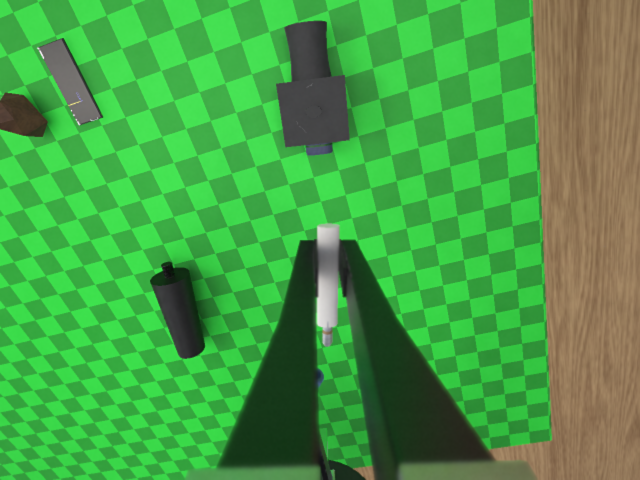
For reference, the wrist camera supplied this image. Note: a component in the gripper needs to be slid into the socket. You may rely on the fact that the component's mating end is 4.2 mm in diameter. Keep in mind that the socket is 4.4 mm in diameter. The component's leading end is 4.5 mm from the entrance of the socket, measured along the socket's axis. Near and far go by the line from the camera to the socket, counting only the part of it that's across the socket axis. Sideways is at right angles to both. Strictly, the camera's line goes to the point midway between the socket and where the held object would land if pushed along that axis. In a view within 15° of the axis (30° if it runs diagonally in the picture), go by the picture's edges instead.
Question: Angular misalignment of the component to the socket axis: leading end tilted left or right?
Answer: right
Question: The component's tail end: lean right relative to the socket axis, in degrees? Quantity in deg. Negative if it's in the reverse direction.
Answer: -23
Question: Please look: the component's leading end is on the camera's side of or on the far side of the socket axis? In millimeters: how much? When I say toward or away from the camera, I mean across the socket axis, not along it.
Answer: far side, 13 mm
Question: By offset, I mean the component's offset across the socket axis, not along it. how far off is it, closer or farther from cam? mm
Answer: farther, 13 mm
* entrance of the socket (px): (316, 373)
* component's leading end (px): (327, 344)
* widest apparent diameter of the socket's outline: 11 px
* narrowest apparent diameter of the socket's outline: 8 px
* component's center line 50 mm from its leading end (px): (328, 235)
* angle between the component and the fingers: 90°
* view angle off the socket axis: 45°
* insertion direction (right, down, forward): [-0.40, 0.81, 0.43]
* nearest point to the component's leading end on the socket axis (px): (320, 366)
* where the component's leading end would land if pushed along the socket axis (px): (322, 351)
